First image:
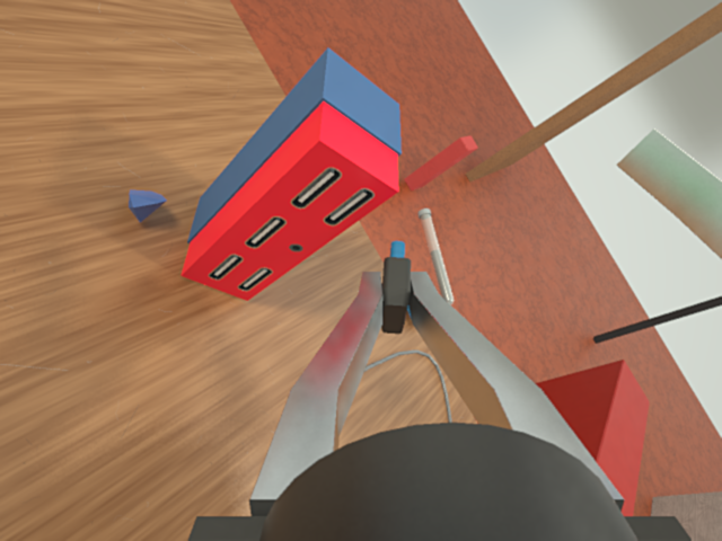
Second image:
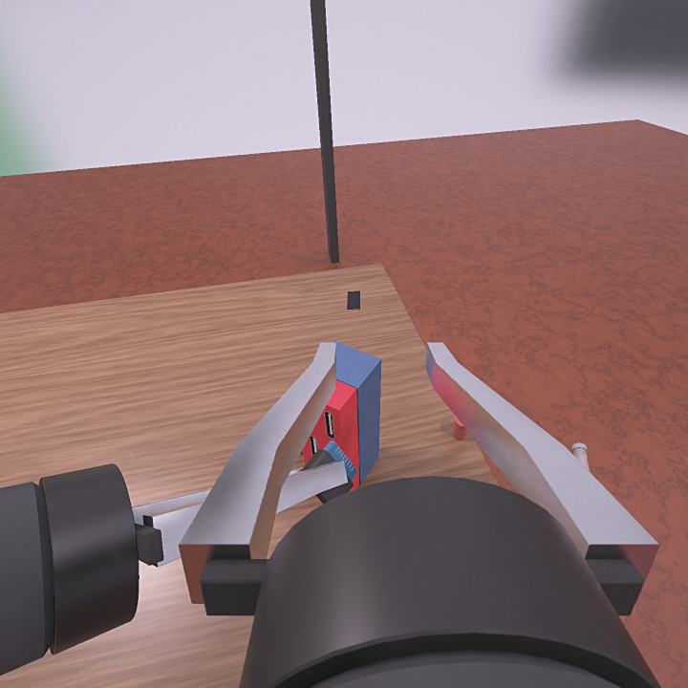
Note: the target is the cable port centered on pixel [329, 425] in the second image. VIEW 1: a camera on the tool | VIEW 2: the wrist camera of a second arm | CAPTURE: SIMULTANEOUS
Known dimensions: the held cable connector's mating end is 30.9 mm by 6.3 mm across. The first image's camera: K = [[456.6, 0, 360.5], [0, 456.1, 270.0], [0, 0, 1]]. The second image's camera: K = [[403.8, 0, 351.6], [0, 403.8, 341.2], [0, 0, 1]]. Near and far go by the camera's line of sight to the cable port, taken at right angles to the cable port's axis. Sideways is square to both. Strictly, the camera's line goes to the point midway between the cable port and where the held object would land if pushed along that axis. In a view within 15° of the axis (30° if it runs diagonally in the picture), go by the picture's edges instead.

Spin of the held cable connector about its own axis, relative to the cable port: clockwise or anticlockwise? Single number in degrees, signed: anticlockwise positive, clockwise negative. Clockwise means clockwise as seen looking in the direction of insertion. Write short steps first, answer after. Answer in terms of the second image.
Across its leading end, its midline runs from (331, 440) to (356, 472)
Matched to the cable port, that would run from (342, 444) to (345, 467)
So it's rolled about 41° anticlockwise
=> 41
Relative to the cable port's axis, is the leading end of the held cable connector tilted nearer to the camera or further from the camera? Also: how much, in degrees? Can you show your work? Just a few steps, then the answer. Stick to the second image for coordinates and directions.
If it were straight, the held cable connector would be seen about 63° from end-on
It's seen about 66° from end-on
Its back end leans 66 - 63 = 3° further from the camera, so its leading end points nearer to the camera
=> 3° nearer
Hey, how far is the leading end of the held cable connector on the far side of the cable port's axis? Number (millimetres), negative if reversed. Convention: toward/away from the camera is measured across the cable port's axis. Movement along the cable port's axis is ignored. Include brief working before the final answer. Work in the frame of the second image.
The second image: leading end at (344, 456), cable port at (329, 425)
The first image: leading end at (396, 260), cable port at (347, 208)
Let g be the gap along the axis, d the offset away from the second image's camera, and s the offset to the right in the second image
s ≈ 22.3 mm
In the second image it looks 10.2 mm out along the axis: 0.88 g + 0.48 d - 0.02 s = 10.2
In the first image it looks 24.0 mm across the axis (right is positive): -0.88 d + 0.48 s = 24.0
Solving: g = 20.3 mm, d = -15.1 mm
=> -15.1
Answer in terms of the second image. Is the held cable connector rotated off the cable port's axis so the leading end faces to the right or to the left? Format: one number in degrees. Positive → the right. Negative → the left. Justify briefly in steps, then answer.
Leading end at (344, 456)
10 mm back along its center line: (336, 467)
If it were straight, that would be at (336, 467)
The difference has a component of 0.4 px to the left
At about 1.46 px/mm, that's 0.4 / 1.46 = 0.3 mm
Its back end leans asin(0.3 / 10) = 2° that way, so its leading end points to the right
=> 2
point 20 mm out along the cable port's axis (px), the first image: (346, 241)
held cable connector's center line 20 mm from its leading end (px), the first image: (394, 296)
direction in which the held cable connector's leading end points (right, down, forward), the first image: [0.08, -0.83, 0.55]
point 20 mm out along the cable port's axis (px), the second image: (314, 444)
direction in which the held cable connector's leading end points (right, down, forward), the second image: [0.56, -0.58, 0.59]
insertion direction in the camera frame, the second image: [0.52, -0.57, 0.64]
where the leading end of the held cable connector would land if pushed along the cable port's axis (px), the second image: (359, 435)
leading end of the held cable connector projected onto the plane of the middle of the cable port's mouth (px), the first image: (395, 226)
